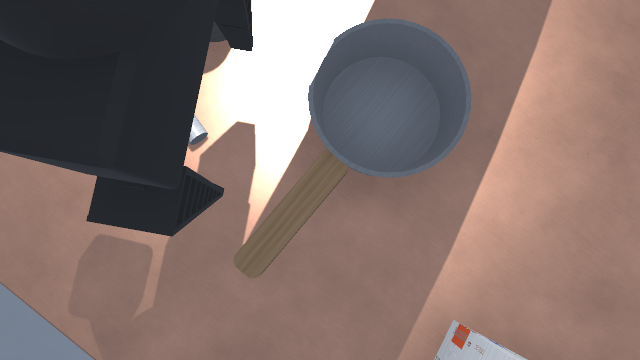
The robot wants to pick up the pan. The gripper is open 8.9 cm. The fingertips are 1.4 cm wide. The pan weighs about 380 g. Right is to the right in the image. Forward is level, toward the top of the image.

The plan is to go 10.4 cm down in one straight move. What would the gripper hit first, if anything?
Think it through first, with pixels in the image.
Path of the gripper's tip: [227, 117] to [251, 146]
Height above the table: 8.4 cm to -2.0 cm
After 8.4 cm, a finger hits the table at [250, 87].
Answer: The table
